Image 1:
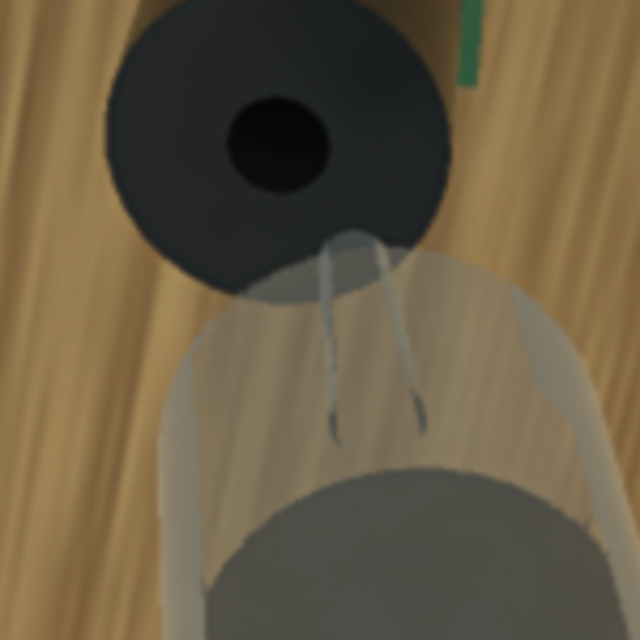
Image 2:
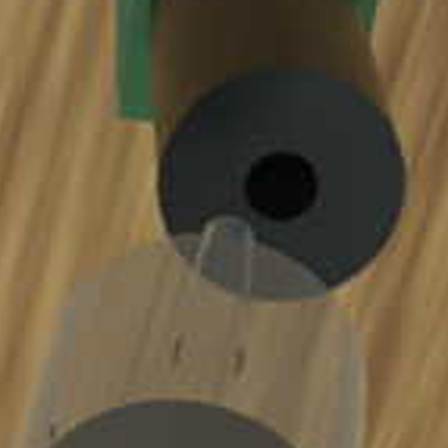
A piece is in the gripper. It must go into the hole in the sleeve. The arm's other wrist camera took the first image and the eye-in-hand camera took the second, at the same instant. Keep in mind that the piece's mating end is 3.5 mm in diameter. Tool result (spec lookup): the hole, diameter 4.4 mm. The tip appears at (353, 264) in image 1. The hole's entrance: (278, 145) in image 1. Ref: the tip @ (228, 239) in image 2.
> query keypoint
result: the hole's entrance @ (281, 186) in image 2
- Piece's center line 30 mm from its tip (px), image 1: (406, 605)
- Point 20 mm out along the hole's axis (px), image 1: (242, 336)
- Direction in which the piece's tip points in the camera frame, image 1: [-0.18, -0.50, 0.85]
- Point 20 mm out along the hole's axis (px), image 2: (304, 325)
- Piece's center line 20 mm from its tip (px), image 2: (201, 399)
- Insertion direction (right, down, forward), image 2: [-0.01, -0.51, 0.86]
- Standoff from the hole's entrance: 10.8 mm
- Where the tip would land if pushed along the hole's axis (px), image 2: (220, 170)
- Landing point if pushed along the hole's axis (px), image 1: (366, 166)
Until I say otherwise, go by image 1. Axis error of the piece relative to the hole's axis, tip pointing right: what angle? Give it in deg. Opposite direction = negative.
-6
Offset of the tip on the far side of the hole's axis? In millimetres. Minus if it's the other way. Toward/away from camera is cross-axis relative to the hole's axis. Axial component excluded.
0.2
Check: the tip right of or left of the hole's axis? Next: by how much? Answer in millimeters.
Right, 3.8 mm
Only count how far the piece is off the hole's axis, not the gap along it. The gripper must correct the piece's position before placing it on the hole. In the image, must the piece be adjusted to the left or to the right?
To the left
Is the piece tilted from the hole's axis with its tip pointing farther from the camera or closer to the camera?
Farther
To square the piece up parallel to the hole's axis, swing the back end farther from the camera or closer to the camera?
Farther
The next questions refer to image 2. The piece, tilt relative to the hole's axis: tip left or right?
Right
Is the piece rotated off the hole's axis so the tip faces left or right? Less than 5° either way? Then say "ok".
Right
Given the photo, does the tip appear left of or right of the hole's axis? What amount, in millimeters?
Left, 3.4 mm
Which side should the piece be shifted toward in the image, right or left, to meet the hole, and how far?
Right, 3.4 mm
